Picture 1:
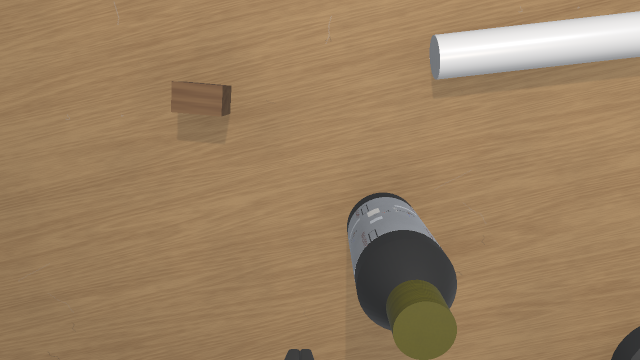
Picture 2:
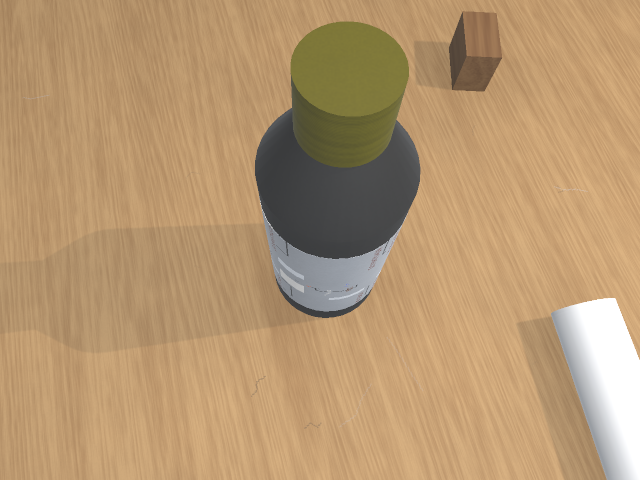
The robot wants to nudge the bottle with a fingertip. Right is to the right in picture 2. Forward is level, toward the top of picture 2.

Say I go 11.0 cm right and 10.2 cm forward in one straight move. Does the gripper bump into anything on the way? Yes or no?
No
